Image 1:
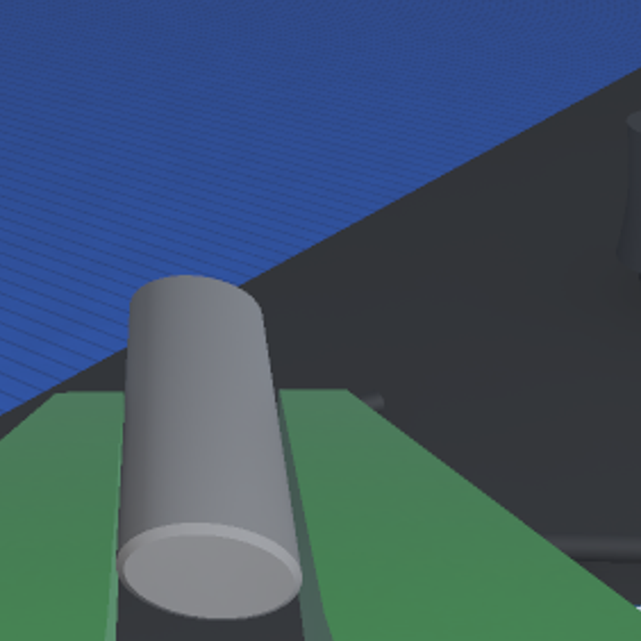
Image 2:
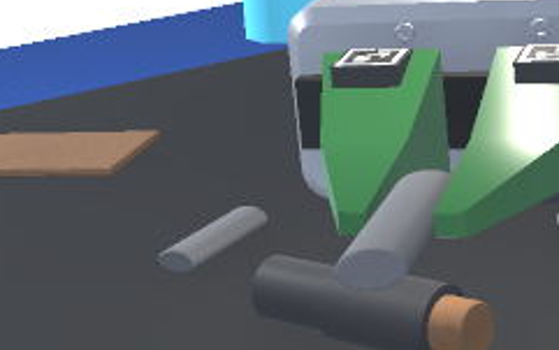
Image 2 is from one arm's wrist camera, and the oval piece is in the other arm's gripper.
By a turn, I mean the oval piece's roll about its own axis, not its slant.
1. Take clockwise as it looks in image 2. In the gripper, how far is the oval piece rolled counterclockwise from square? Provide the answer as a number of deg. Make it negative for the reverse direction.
8.6
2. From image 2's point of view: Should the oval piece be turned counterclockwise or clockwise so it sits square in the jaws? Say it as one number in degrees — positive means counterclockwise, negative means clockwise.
-8.6
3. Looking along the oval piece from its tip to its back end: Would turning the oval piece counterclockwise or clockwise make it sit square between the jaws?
clockwise
